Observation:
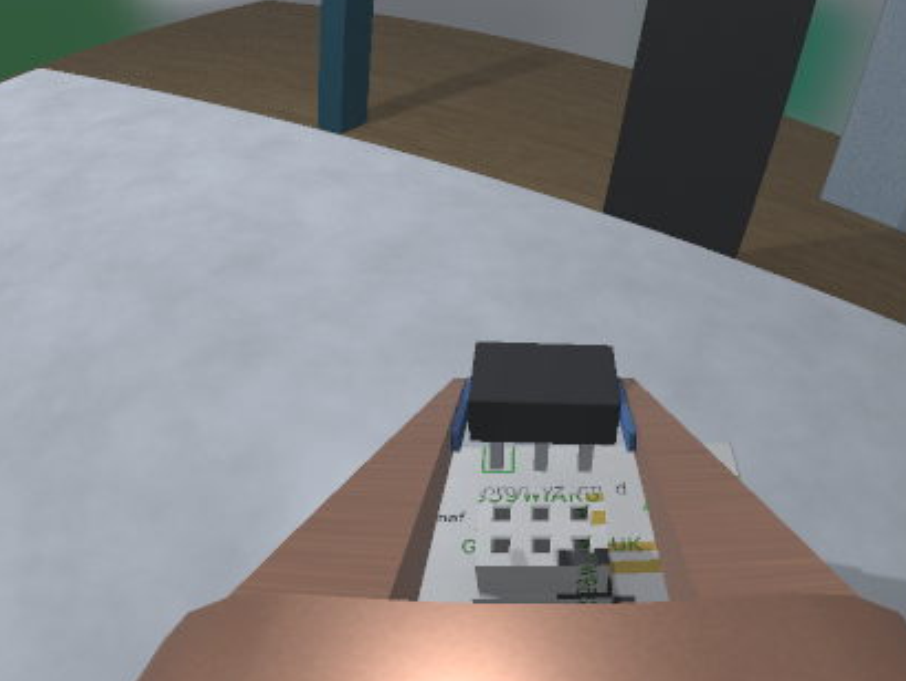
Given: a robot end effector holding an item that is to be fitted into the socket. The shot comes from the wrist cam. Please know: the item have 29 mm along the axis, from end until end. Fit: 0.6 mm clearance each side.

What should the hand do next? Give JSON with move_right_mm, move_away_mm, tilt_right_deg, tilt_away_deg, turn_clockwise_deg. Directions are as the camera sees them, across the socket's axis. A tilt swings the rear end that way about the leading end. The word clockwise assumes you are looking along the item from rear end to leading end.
{"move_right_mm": 0.3, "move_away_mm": -7.3, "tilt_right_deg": -2, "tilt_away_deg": -2, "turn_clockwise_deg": -1}
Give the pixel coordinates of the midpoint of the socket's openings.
(541, 528)
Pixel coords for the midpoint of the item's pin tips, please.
(540, 451)
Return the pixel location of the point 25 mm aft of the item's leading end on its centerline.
(544, 382)
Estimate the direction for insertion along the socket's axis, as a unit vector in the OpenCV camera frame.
[0.00, 0.78, 0.62]
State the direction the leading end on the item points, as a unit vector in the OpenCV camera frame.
[-0.04, 0.81, 0.59]
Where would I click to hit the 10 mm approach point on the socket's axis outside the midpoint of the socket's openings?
(541, 508)
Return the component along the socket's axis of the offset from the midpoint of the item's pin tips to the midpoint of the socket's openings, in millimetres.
26.7 mm
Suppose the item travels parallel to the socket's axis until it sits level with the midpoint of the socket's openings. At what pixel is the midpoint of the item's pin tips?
(540, 510)
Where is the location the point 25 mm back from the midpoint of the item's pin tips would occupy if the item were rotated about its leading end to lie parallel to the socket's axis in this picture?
(540, 384)
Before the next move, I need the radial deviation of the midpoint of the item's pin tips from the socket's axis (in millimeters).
7.3 mm
